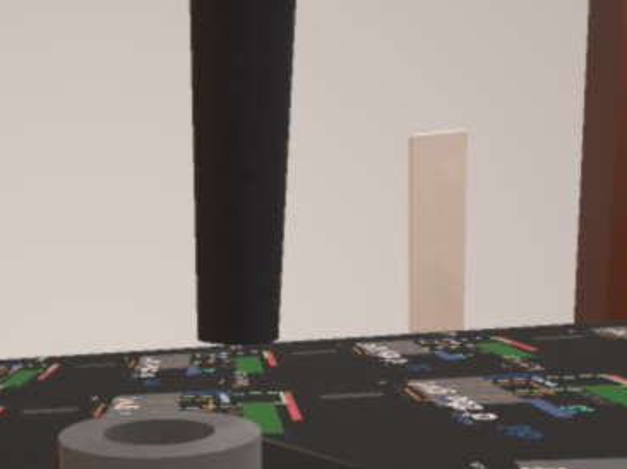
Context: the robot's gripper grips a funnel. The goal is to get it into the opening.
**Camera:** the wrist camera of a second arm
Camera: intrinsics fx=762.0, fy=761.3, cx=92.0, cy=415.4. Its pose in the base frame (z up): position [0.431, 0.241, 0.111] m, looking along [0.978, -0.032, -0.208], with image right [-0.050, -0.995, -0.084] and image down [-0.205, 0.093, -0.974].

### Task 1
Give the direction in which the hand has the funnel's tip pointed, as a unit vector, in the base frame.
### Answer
[0.05, 0.05, -1.00]

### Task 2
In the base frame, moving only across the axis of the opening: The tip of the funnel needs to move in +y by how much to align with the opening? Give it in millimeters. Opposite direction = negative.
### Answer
8.6

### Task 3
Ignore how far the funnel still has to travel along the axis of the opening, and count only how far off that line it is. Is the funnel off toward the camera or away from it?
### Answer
away

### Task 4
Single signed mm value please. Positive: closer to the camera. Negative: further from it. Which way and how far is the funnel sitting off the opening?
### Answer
-2.9

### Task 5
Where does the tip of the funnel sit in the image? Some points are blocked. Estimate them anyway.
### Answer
(237, 338)

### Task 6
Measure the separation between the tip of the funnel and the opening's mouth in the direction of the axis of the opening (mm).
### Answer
8.8 mm

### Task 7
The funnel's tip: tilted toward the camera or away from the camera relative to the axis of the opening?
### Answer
Away

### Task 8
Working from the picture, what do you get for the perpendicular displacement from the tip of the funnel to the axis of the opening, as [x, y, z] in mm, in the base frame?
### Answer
[-1.3, 8.6, 0.3]

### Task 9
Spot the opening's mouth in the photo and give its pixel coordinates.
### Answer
(158, 431)

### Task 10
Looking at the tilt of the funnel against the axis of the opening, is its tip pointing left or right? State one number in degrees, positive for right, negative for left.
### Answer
-1

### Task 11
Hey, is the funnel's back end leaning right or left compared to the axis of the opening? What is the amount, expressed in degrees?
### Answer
Right, 1°

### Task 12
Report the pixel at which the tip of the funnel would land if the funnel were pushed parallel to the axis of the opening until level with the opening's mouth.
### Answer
(238, 423)

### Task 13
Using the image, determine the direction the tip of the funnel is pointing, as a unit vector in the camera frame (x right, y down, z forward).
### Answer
[0.04, 0.97, 0.26]

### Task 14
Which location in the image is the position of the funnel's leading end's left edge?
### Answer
(197, 339)

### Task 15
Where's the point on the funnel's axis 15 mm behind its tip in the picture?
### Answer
(239, 183)

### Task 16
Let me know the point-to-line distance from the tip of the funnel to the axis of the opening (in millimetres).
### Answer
8.7 mm
